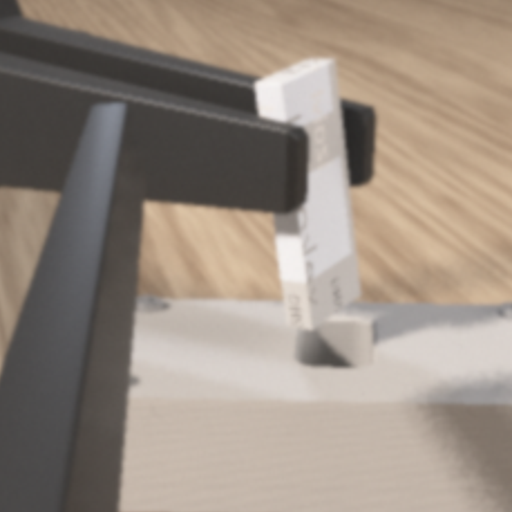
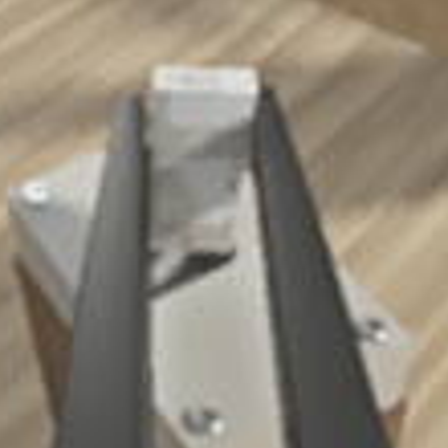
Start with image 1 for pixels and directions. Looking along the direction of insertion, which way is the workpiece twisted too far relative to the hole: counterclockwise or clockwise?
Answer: clockwise
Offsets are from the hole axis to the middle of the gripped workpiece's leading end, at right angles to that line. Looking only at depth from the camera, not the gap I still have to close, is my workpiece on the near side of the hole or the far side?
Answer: It's on the near side.
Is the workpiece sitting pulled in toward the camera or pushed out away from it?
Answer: Pulled in toward the camera, 2.2 mm.
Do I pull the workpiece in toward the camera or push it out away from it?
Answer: Push it out away from the camera, 2.2 mm.
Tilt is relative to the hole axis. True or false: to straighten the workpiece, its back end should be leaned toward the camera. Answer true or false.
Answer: false
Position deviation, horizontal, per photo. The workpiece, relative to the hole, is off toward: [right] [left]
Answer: Left
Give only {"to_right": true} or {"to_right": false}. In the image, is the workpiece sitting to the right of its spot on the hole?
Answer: {"to_right": false}
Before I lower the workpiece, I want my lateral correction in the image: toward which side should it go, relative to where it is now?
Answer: The right.
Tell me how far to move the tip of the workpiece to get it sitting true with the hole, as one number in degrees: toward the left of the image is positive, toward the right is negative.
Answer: 7°
